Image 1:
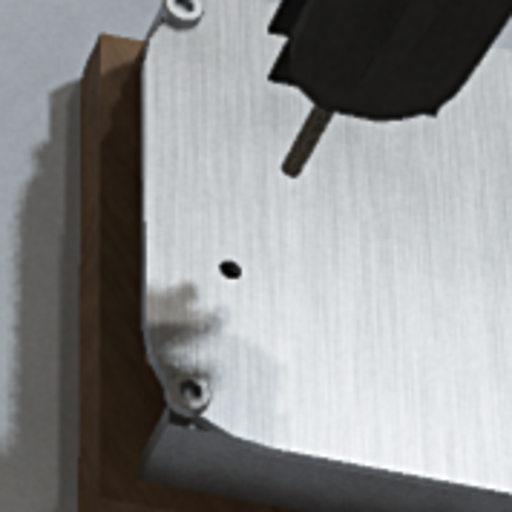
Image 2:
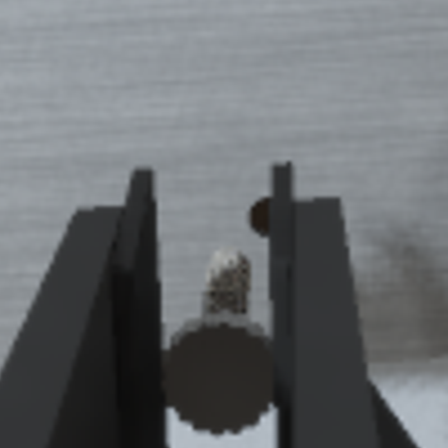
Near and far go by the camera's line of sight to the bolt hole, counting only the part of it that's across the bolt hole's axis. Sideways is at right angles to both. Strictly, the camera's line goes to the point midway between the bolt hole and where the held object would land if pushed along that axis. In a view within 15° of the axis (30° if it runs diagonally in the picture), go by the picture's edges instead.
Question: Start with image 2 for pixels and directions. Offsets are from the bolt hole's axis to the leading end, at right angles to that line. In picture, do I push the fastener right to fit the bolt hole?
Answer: Yes
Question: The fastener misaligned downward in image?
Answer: No
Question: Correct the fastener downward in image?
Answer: Yes
